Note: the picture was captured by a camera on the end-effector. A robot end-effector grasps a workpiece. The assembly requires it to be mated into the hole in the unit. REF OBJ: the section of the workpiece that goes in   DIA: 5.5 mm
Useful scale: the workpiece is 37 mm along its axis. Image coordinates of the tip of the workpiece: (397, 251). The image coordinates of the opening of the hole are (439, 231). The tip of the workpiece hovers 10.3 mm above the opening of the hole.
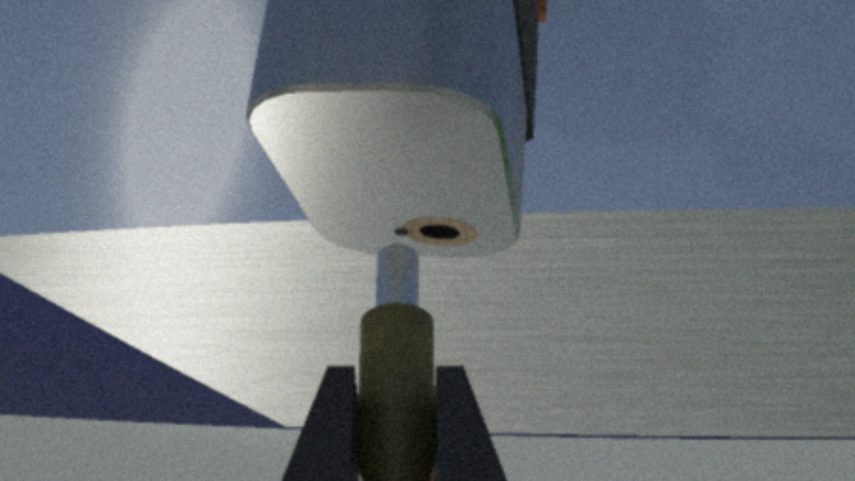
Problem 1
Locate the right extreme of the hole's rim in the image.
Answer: (460, 233)

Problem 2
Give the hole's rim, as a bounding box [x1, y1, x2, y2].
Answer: [419, 223, 460, 239]

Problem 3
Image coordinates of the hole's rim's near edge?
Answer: (440, 224)

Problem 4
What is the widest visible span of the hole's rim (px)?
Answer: 41 px

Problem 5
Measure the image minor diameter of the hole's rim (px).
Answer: 15 px

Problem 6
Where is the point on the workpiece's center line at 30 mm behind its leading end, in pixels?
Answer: (396, 461)

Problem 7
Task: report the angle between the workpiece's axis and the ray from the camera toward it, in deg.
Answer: 54.2°

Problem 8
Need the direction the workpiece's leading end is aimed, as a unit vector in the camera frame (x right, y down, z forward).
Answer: [0.00, -0.85, 0.53]

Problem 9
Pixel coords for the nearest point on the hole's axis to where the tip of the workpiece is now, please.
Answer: (434, 296)

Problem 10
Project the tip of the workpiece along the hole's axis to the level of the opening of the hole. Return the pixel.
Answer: (405, 181)

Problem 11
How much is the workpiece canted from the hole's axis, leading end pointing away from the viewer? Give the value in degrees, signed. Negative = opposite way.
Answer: 15.1

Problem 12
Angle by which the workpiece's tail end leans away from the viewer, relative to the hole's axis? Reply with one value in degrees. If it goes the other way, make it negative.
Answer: -15.1

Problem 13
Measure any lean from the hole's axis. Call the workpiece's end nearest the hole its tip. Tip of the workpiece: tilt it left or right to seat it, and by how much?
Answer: Right by 4.7°

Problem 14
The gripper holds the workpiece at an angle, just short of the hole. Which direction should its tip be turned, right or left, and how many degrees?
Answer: Right, 4.7 degrees

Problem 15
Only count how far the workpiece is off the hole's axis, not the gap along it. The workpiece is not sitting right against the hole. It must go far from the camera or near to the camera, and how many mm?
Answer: Far from the camera, by 17.0 mm.

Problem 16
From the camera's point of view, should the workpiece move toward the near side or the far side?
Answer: Toward the far side.

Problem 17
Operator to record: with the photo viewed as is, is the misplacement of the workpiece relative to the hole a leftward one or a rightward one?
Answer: Leftward

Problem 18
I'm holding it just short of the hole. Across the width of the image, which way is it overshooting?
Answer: To the left.

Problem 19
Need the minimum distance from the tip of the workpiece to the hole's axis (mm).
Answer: 17.9 mm
